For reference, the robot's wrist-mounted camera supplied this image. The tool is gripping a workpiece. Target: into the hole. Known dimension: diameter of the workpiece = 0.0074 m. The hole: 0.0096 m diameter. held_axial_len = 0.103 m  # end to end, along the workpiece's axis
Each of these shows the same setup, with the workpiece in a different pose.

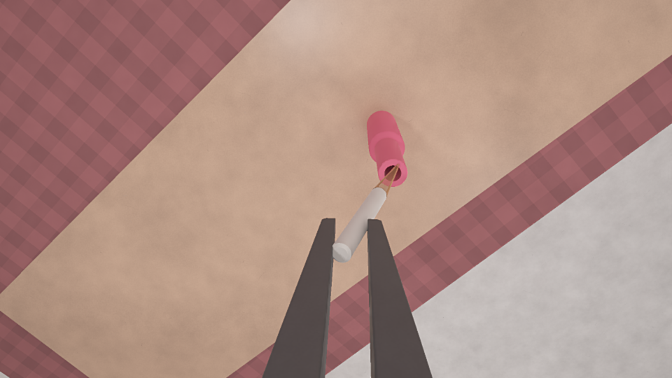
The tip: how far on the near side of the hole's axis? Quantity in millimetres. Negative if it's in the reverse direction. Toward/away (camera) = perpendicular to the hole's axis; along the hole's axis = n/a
5
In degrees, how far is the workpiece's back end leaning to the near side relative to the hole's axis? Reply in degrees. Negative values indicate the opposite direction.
5
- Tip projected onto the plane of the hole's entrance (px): (397, 163)

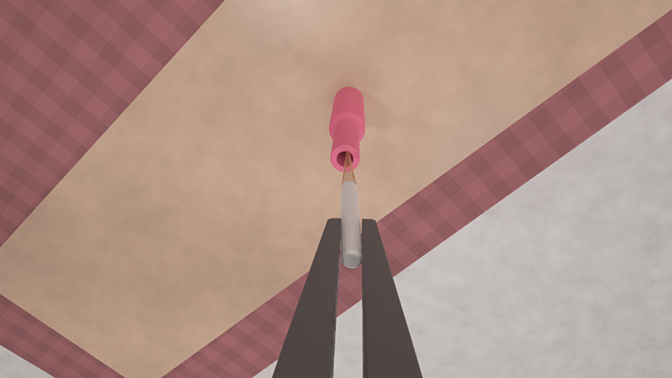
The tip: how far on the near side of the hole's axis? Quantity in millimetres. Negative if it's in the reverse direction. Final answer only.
5
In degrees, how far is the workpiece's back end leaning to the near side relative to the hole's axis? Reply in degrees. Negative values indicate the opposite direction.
1
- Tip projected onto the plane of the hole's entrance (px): (347, 151)

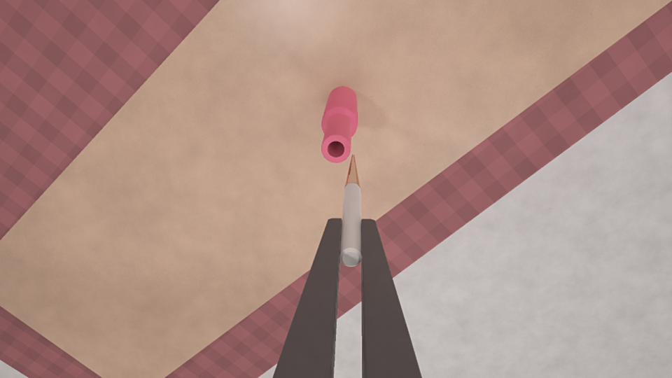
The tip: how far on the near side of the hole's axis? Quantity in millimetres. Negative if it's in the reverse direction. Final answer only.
-2
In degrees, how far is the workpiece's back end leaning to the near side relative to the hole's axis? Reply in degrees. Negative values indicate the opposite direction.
0
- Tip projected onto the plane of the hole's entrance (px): (353, 154)

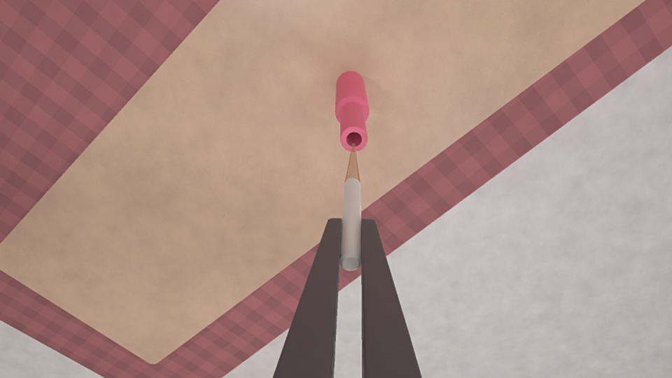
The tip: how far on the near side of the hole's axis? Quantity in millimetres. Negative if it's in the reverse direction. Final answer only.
7
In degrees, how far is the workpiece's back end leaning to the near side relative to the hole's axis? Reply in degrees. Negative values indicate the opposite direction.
0
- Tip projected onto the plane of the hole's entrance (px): (352, 129)

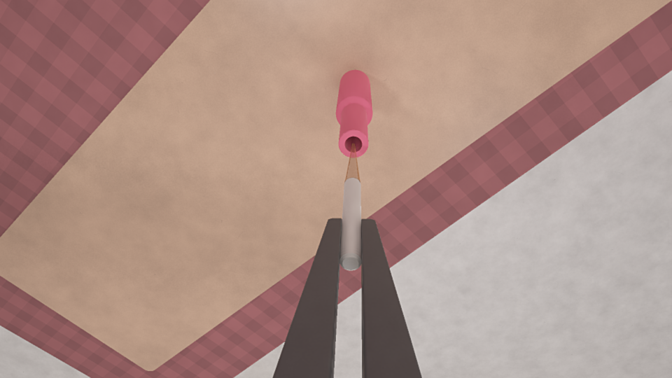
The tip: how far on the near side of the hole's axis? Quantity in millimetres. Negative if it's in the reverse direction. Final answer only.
0
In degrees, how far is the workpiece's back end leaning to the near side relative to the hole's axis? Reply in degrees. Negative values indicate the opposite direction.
0
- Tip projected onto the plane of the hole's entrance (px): (353, 144)

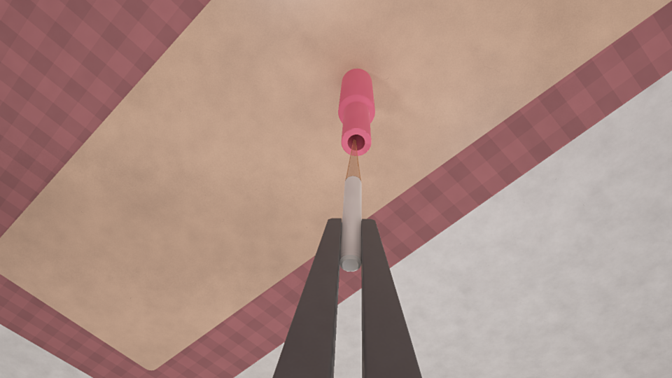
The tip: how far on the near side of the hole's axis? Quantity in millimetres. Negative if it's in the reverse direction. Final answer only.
1
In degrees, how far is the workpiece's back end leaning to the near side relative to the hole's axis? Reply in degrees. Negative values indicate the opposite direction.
-2
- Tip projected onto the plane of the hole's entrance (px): (354, 140)

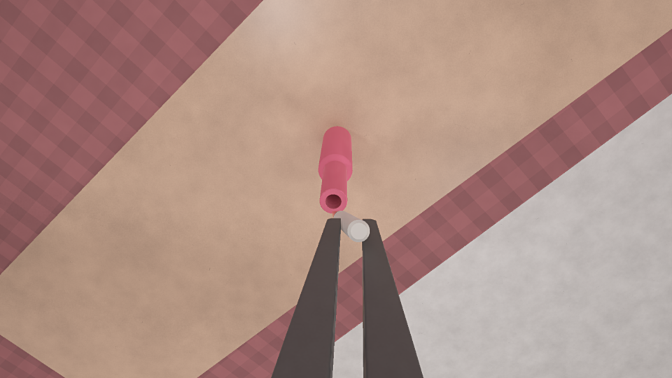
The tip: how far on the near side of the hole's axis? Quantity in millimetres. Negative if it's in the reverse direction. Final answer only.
-2
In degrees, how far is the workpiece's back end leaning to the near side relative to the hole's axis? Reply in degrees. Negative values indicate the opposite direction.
24
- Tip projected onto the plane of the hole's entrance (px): (333, 204)

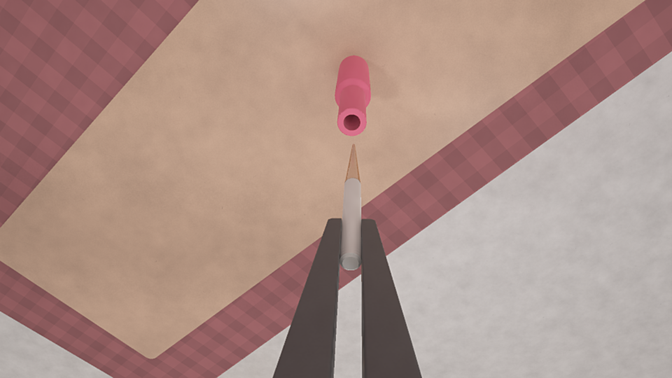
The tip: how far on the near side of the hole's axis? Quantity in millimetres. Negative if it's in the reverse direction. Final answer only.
-9
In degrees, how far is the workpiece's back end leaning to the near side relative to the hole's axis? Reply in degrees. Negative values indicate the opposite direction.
0
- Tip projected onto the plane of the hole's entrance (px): (353, 137)
